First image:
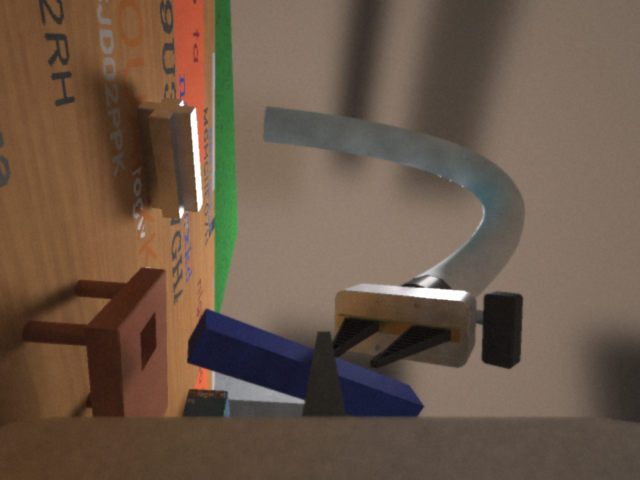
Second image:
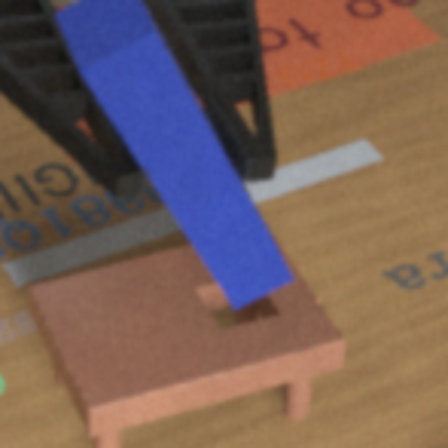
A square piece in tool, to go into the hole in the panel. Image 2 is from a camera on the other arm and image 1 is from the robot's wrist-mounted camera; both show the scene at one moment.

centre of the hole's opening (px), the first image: (148, 340)
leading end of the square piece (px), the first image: (196, 334)
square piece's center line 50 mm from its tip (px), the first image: (339, 384)
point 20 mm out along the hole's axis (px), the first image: (223, 345)
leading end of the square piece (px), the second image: (252, 269)
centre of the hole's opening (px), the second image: (238, 301)
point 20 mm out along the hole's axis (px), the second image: (244, 220)
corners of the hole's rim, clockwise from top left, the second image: (196, 288), (254, 273), (280, 314), (221, 330)
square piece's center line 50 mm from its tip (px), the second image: (169, 130)
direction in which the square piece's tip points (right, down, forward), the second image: [0.42, 0.37, 0.83]
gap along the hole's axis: 11.9 mm
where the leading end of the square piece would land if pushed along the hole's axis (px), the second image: (248, 316)
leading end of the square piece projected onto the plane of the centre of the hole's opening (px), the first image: (154, 331)
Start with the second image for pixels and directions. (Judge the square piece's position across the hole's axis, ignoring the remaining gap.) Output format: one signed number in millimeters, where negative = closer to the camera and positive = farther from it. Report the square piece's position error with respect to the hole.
-3.8
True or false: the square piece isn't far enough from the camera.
True
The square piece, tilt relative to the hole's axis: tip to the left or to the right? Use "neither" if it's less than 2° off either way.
right
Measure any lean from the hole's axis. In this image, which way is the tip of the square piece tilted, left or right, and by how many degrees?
Right, 17 degrees
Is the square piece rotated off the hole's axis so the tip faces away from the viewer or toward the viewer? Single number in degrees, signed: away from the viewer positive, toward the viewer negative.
22
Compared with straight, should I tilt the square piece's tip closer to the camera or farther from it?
Closer to the camera.
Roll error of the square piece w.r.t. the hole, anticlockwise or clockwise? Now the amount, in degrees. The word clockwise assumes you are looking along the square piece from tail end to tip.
clockwise, 4°
